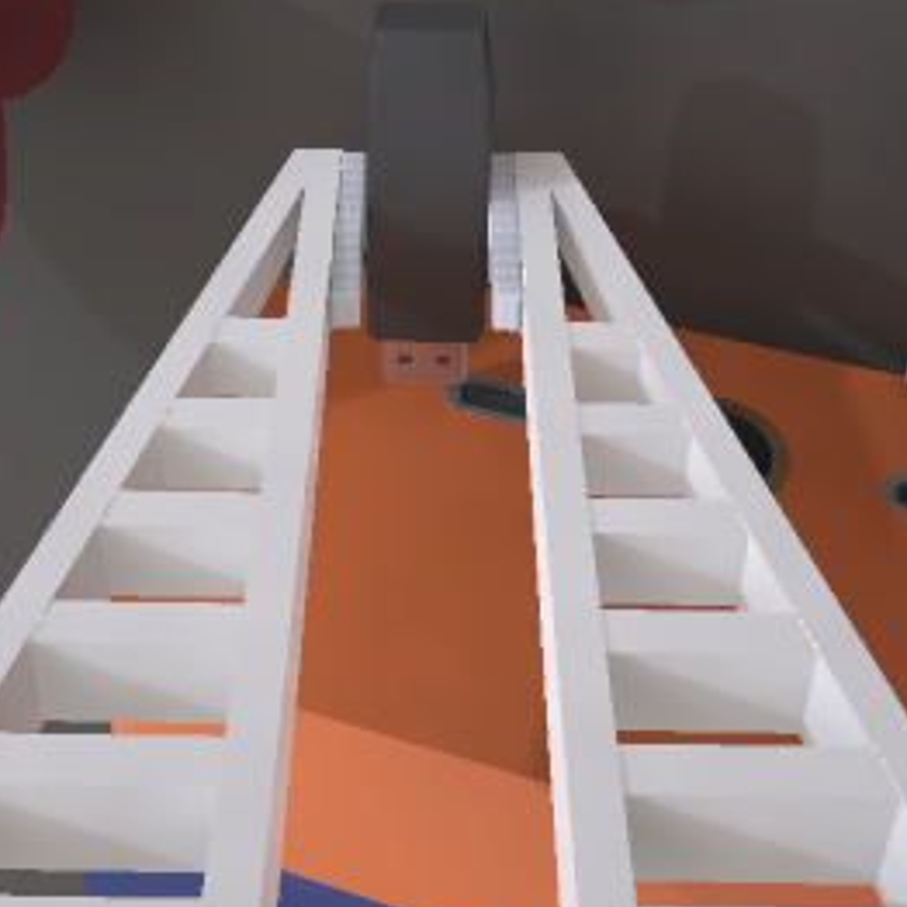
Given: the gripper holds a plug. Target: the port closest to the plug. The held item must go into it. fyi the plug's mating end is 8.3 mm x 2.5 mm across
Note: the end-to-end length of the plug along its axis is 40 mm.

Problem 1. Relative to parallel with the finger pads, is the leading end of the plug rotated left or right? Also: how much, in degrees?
0 deg
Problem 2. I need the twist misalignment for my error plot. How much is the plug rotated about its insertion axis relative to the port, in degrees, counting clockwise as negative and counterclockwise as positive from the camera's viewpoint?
17°
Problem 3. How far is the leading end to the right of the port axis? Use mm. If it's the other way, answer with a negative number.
-7.3
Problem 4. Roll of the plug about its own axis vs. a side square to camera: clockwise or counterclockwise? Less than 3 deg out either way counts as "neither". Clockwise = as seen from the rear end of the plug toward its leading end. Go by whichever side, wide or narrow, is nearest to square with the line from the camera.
neither
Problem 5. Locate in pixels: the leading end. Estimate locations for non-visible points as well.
(424, 376)
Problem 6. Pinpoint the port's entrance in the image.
(497, 400)
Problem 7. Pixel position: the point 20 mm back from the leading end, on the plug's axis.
(427, 212)
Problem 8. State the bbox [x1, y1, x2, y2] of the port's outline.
[453, 382, 542, 418]
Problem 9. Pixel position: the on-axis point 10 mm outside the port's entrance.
(501, 323)
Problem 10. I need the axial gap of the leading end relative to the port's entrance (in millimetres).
3.5
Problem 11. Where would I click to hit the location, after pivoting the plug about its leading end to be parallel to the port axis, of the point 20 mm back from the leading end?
(427, 212)
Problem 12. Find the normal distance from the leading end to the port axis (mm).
7.4
